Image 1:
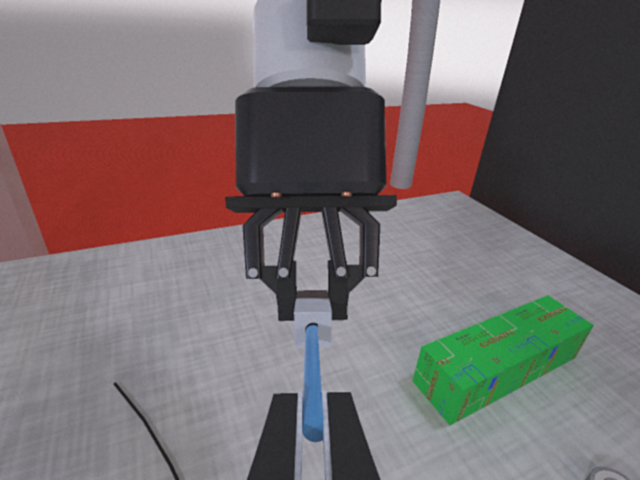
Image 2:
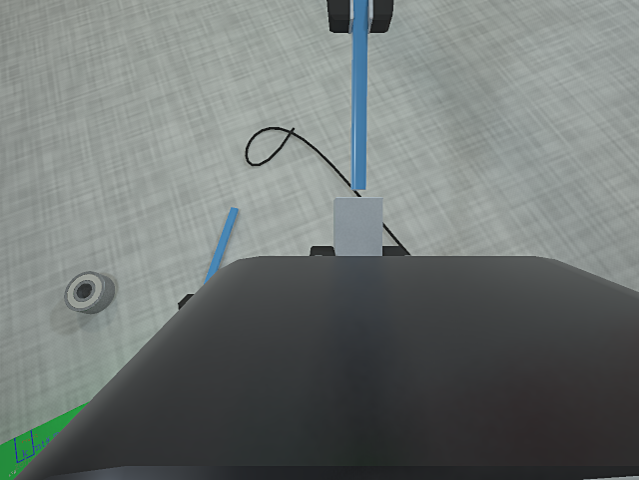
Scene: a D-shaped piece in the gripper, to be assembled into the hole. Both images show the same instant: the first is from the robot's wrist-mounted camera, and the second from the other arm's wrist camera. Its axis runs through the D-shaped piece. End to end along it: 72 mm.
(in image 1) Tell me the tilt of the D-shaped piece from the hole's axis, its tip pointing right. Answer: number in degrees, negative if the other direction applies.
0
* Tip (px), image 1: x=313, y=332
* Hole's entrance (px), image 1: x=313, y=330
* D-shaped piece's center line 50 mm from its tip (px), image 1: x=314, y=387
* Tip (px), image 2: x=356, y=189
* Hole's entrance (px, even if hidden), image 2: x=356, y=198
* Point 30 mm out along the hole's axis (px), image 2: x=357, y=116
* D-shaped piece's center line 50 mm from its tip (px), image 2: x=357, y=51
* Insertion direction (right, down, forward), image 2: [0.00, 1.00, 0.08]
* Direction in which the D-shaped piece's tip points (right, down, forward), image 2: [0.00, 1.00, 0.08]
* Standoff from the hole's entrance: 3.1 mm
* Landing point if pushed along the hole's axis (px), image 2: x=356, y=198
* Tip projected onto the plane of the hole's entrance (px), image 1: x=313, y=330
